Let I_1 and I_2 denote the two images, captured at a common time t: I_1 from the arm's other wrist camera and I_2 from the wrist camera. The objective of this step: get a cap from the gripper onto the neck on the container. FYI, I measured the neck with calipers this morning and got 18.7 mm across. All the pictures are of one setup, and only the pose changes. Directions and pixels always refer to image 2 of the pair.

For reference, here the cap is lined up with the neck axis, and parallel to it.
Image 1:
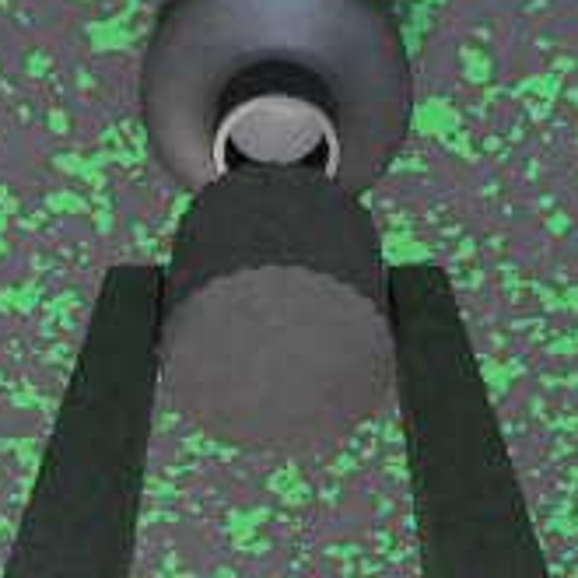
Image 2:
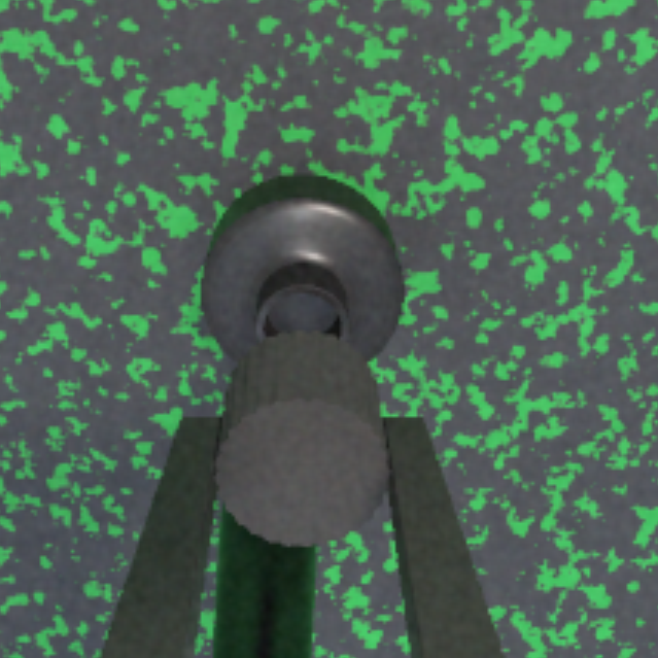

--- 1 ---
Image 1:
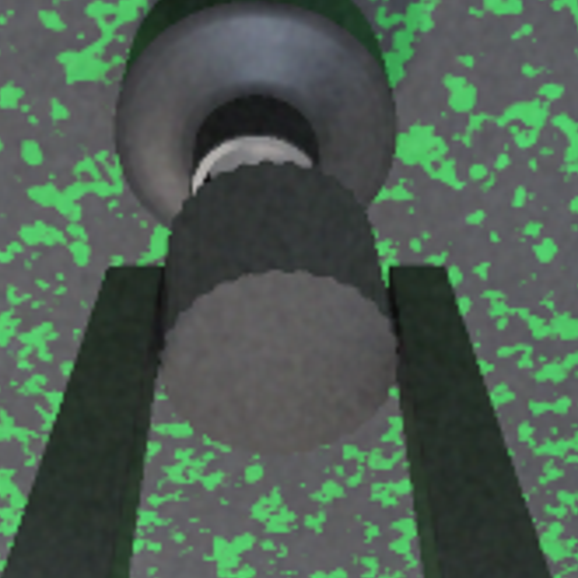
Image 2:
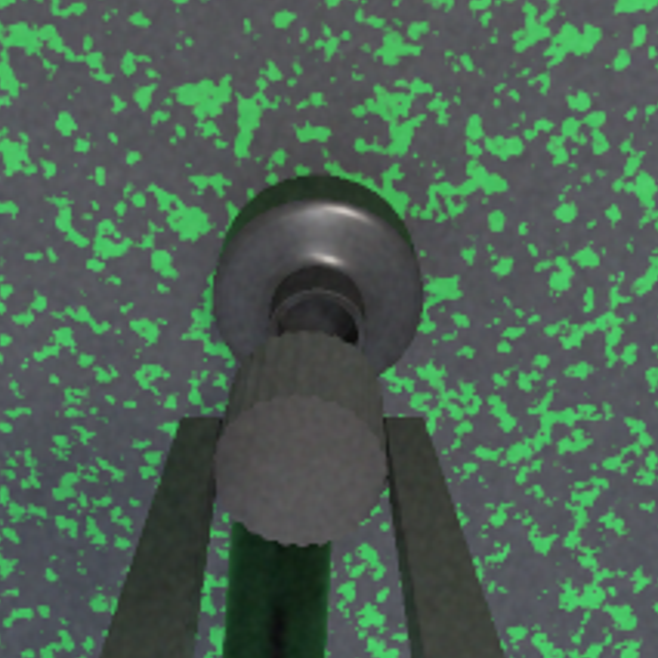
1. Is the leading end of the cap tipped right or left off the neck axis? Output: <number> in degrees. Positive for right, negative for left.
2
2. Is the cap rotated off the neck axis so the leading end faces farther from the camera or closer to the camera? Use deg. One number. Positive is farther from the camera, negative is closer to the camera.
1
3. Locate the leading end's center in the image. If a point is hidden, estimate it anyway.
[306, 399]
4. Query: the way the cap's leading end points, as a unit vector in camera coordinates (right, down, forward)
[0.05, -0.34, 0.94]
